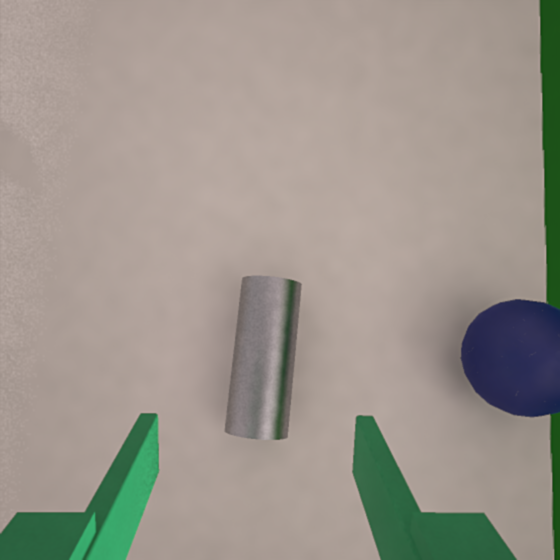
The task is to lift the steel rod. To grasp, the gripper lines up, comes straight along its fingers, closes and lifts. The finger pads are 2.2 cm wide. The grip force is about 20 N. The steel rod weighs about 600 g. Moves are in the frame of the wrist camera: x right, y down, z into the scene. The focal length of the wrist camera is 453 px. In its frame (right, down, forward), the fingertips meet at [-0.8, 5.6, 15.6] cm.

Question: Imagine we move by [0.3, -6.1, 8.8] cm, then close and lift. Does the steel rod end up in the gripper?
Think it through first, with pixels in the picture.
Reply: Open fingertips: [208, 270] and [333, 273]
Their height above the table: 3.2 cm
Way in: clear.
The fingers overlap it by 0.6 cm from their tips.
They meet a corner or a slope.
That's too steep for friction to hold.
Answer: No

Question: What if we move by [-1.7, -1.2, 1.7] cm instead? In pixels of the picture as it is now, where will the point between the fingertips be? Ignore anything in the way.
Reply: [214, 397]

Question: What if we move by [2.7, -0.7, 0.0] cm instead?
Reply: [336, 422]
